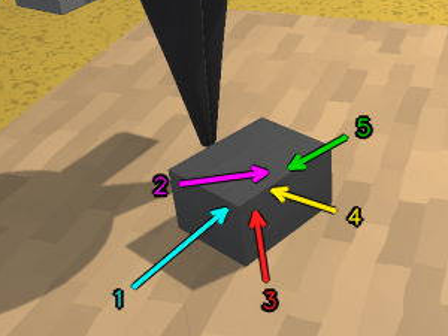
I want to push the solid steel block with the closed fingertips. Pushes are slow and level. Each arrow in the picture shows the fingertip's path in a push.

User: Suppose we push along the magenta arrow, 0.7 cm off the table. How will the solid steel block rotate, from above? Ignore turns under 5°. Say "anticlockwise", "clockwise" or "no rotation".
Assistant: clockwise
